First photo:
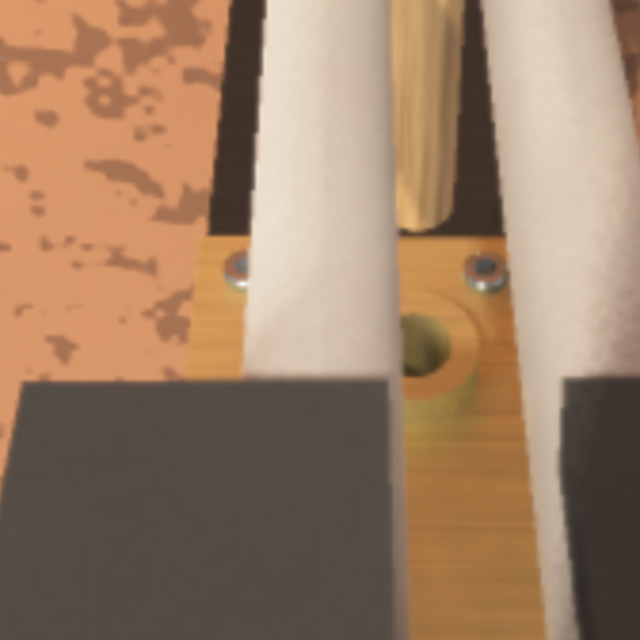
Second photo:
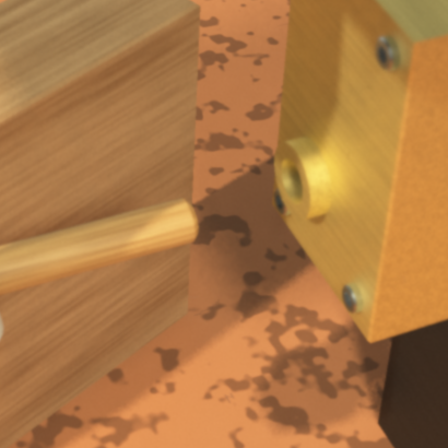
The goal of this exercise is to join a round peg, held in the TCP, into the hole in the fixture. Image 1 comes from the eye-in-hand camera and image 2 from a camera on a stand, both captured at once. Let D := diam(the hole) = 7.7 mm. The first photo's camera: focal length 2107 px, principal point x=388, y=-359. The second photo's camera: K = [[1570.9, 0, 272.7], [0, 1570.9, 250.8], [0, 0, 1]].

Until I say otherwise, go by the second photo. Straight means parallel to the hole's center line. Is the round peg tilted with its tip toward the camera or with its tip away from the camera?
It's tilted 2° with its tip toward the camera.
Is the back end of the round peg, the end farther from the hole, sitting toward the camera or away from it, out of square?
Away from it
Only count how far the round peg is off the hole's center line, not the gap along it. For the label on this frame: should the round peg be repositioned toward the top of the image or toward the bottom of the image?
Top
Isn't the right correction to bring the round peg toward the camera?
Yes
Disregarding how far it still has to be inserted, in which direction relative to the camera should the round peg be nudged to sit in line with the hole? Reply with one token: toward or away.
toward
